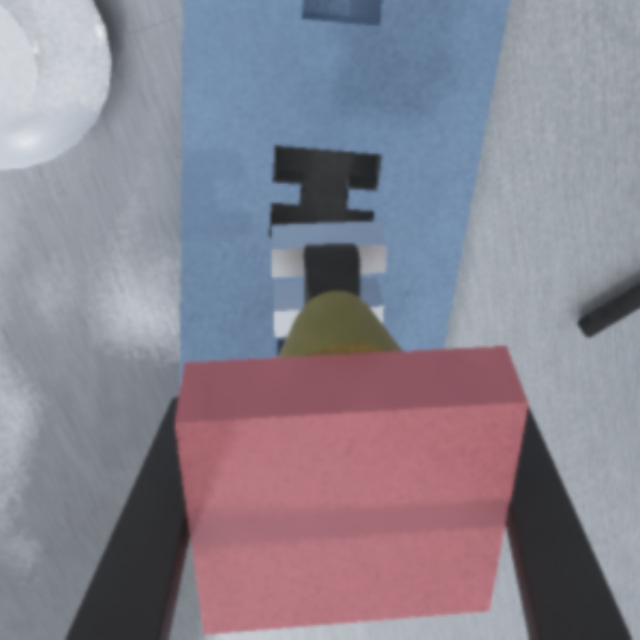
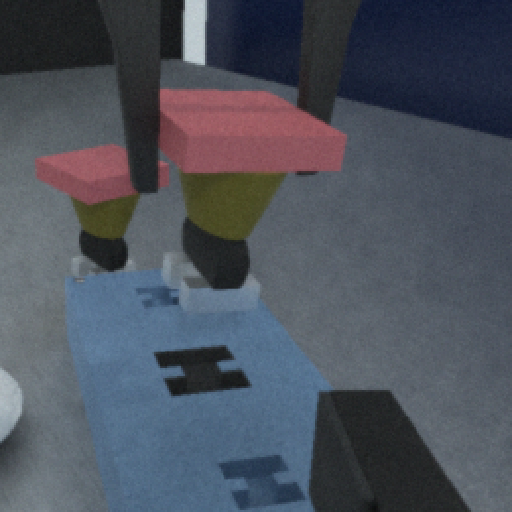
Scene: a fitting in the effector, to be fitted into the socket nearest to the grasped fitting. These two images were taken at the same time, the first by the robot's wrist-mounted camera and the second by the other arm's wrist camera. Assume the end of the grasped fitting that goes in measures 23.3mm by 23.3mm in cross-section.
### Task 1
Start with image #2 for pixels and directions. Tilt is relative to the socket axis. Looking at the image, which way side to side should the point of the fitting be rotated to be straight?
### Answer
Right
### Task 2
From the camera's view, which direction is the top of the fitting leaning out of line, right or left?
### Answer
Right
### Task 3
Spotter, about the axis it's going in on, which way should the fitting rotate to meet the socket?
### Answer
Clockwise
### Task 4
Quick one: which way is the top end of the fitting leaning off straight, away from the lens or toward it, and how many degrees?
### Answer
Toward the lens, 2°
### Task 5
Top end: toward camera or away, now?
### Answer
toward
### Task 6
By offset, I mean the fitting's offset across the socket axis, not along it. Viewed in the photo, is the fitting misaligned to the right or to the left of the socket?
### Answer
Right
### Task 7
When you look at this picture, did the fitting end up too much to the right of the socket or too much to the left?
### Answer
right
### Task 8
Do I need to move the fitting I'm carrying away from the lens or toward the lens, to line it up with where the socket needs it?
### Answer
I need to move it away from the lens.
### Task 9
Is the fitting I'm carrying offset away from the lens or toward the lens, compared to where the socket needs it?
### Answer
It's offset toward the lens.
